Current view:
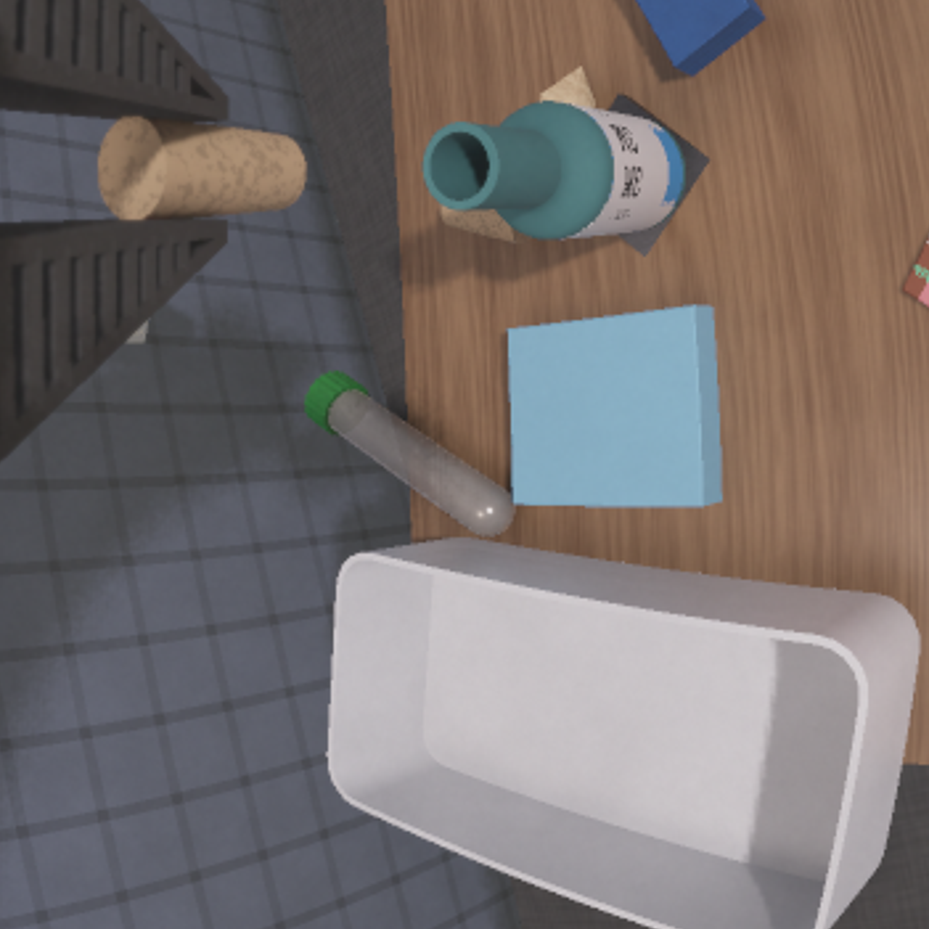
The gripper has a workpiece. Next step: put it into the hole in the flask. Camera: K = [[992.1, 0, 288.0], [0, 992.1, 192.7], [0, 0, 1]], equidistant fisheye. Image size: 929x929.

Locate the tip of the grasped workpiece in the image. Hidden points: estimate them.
(276, 172)

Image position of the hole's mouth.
(459, 166)

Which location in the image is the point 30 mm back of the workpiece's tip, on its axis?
(155, 169)

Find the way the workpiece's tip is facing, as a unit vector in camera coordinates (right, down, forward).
[0.64, 0.00, 0.77]

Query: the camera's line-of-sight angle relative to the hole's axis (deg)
30°

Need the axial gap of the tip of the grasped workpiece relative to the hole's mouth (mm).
67 mm

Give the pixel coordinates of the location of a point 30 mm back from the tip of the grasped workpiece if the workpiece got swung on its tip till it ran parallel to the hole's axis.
(155, 169)

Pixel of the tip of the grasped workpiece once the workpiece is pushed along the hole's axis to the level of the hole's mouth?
(462, 177)

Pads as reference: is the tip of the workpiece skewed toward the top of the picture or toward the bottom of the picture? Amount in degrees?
0°

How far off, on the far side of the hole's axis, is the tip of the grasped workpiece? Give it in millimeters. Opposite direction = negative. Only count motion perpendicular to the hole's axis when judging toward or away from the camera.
-1

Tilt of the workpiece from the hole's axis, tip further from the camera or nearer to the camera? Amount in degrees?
0°
